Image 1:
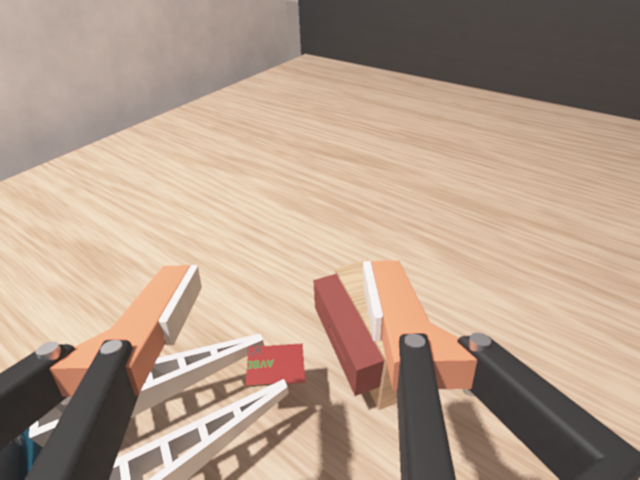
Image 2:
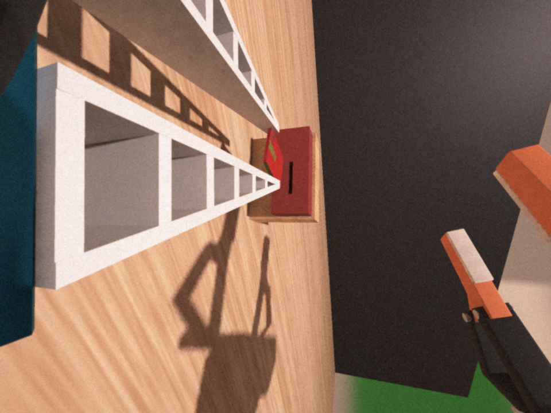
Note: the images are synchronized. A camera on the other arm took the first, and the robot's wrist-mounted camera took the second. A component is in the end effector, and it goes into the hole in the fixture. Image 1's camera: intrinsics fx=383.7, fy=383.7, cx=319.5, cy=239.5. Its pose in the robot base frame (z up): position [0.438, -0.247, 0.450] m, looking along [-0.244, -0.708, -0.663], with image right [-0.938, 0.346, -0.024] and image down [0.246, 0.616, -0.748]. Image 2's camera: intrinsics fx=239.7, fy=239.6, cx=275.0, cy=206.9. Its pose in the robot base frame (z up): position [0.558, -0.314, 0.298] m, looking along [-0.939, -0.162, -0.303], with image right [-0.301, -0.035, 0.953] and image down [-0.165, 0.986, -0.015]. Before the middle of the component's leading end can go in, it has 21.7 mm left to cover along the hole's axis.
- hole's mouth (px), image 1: [336, 342]
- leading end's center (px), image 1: [304, 362]
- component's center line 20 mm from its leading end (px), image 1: [268, 364]
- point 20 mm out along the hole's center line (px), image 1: [304, 353]
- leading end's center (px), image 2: [280, 174]
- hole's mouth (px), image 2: [290, 177]
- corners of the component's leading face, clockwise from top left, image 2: [280, 159], [283, 159], [280, 190], [277, 190]
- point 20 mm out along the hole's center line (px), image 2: [283, 169]
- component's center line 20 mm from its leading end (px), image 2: [272, 156]
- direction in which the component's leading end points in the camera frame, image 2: [0.24, 0.42, 0.88]
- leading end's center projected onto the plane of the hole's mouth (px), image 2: [288, 183]
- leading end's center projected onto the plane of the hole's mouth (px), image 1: [339, 350]

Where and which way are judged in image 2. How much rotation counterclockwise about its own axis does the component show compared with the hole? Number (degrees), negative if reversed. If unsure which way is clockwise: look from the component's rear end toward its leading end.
0

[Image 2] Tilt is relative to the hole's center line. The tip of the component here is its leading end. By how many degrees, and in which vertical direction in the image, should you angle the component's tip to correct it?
15° up

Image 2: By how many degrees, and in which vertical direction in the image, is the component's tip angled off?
15° down

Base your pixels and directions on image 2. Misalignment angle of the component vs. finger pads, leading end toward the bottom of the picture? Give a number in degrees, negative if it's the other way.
24

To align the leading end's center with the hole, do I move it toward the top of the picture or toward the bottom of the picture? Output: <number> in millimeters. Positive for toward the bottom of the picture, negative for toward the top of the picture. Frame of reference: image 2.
-4

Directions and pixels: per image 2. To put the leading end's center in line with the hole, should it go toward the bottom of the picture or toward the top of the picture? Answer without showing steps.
up
